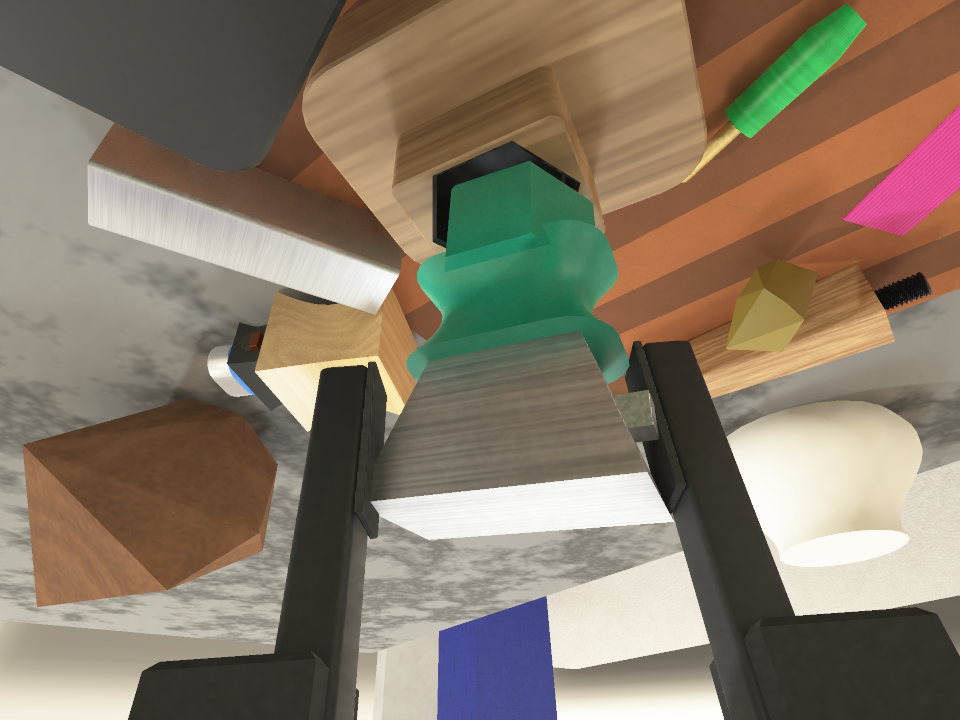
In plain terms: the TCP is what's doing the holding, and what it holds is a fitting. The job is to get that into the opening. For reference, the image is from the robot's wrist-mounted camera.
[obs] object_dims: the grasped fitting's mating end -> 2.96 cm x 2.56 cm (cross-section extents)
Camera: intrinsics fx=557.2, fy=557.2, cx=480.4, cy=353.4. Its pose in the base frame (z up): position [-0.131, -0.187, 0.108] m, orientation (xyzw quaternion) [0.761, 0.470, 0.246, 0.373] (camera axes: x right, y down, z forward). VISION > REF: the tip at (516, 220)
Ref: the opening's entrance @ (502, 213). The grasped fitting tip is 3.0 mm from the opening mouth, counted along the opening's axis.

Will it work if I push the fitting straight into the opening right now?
Not yet. Tilt the fitting's back end 3.9° right and 5.0° toward the camera, pivoting on its tip. Shift the fitting 2.5 mm left and 0.6 mm away from the camera. Then push it straight in.
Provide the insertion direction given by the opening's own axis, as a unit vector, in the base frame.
[0.00, 0.00, -1.00]
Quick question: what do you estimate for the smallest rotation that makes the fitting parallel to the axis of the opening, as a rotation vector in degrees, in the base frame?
[-5, -3, 0]
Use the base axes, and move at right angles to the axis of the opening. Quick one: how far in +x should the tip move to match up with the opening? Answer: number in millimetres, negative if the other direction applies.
-0.3
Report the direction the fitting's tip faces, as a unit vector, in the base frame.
[-0.06, 0.09, -0.99]
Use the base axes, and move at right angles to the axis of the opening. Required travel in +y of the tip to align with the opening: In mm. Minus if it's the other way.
-2.5
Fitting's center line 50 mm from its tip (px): (516, 471)
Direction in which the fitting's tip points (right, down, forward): [0.03, -0.85, 0.52]
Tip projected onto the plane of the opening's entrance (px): (515, 210)
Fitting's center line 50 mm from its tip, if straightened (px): (538, 458)
